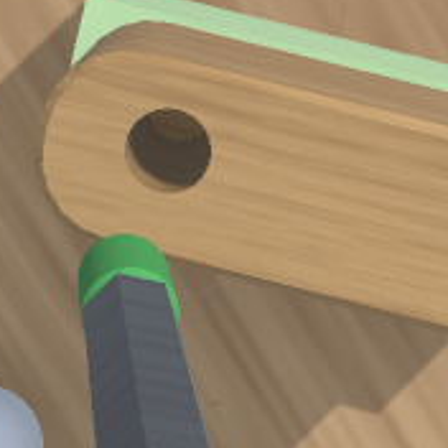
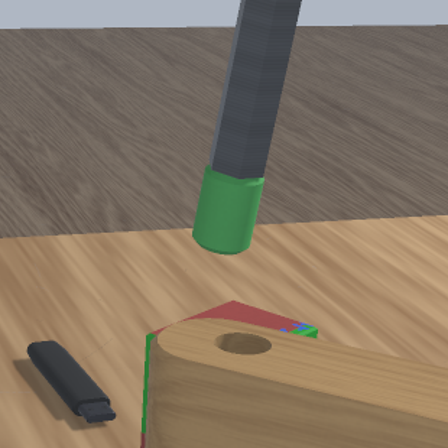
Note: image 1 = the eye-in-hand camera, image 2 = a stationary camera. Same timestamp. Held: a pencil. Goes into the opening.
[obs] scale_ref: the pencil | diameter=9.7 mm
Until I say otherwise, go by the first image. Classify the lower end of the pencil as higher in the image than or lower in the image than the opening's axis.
lower

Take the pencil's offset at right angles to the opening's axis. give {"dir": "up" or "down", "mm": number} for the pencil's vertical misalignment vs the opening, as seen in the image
{"dir": "down", "mm": 9.7}

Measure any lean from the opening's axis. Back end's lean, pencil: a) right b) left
a

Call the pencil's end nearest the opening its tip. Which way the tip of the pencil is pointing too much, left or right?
It points too much to the left.

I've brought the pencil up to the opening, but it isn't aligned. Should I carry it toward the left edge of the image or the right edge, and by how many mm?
The right edge, 3.5 mm

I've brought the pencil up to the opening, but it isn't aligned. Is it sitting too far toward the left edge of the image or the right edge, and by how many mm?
The left edge, 3.5 mm

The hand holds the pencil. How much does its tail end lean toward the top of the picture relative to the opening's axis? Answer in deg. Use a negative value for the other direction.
-3

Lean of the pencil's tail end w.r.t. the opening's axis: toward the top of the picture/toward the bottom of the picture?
down
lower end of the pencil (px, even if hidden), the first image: (122,275)
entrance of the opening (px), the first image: (167,151)
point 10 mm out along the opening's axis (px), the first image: (163,166)
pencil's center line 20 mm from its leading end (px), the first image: (135,341)
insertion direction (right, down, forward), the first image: [0.11, -0.17, 0.98]
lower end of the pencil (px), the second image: (219,244)
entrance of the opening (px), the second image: (242,343)
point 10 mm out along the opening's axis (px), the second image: (246,289)
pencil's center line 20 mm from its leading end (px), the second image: (243,129)
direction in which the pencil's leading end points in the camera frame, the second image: [-0.16, 0.89, 0.42]
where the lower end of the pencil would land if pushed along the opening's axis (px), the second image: (211,361)
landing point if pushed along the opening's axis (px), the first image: (137,231)
